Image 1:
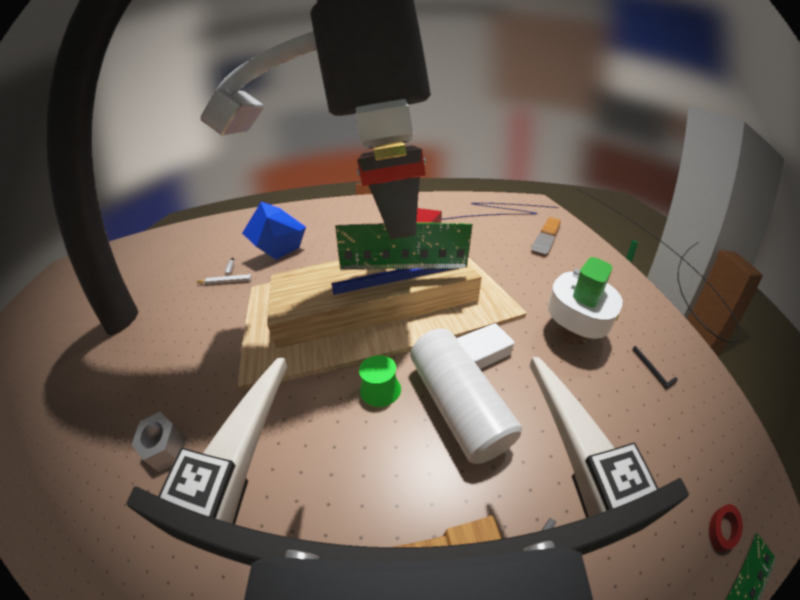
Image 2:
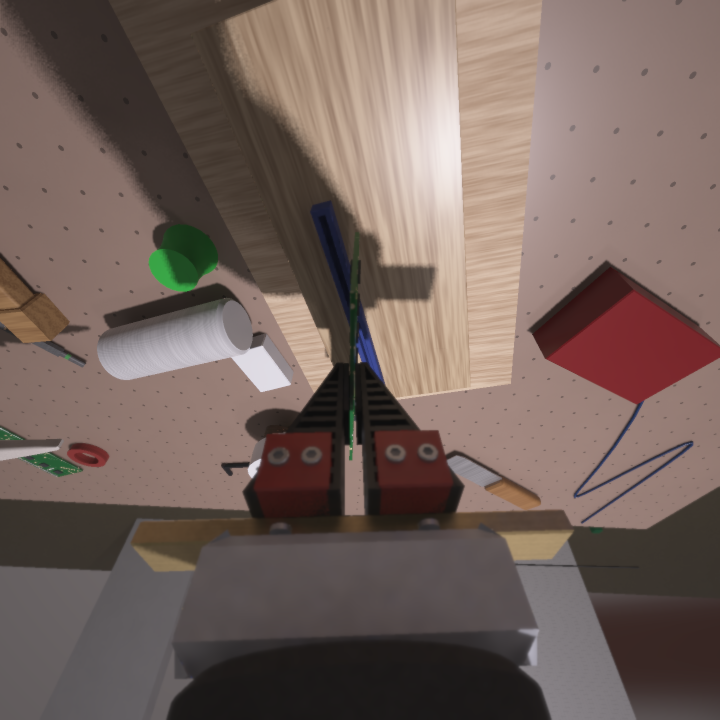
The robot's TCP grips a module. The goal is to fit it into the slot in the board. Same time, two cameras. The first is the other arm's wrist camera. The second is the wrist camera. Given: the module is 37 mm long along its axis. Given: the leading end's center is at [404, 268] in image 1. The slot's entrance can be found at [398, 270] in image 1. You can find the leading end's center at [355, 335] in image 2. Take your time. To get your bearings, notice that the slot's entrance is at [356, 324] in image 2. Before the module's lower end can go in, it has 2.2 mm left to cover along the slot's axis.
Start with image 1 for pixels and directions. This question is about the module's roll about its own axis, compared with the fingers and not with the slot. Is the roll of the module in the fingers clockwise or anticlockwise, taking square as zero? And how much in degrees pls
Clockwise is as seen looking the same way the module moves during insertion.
clockwise, 1°
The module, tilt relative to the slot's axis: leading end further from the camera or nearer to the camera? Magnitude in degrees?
0°
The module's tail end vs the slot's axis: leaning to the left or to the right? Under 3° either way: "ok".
ok
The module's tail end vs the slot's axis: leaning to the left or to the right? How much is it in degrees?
right, 2°
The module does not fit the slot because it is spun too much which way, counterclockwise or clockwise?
clockwise
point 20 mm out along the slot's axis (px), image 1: [396, 247]
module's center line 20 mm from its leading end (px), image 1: [404, 244]
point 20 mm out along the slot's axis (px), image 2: [355, 354]
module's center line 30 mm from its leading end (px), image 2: [352, 385]
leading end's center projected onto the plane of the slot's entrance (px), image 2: [355, 332]
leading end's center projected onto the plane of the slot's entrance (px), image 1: [404, 270]
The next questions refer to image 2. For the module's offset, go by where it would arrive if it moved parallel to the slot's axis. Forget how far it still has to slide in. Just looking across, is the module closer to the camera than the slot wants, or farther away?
farther away
